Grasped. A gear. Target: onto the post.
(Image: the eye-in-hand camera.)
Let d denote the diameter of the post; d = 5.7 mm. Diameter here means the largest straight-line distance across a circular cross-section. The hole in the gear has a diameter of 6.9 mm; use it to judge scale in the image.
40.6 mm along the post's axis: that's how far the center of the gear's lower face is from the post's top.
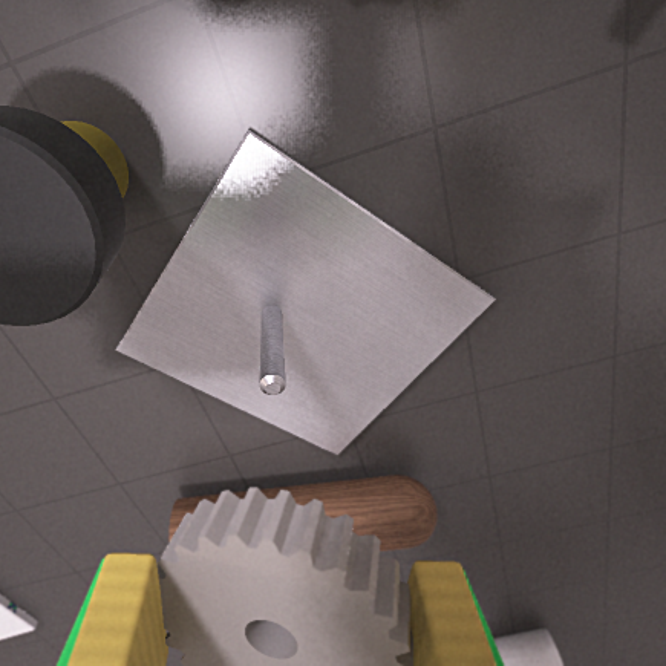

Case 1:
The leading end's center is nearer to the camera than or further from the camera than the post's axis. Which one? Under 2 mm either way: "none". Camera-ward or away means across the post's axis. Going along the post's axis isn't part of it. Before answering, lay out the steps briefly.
Leading end at (286, 585), post at (272, 388)
Gap along the axis ≈ 40.6 mm
Pushed straight on, it lands at (279, 391)
Its miss has a component of 2.9 px further from the camera
Scale that way ≈ 3.6 px/mm
Offset = 2.9 / 3.6 = 0.8 mm
=> none
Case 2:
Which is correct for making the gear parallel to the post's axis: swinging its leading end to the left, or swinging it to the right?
left
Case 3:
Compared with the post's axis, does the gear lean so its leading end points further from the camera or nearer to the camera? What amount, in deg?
further, 8 degrees
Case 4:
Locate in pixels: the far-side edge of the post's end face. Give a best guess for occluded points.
(272, 394)
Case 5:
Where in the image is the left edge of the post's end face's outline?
(264, 389)
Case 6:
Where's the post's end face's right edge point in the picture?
(280, 388)
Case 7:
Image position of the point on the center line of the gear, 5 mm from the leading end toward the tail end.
(276, 620)
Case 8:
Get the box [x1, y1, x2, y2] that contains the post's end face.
[264, 382, 280, 394]
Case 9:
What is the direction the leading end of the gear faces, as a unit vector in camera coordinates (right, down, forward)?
[0.26, -0.37, 0.89]
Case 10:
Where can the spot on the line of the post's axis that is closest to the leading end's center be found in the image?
(275, 582)
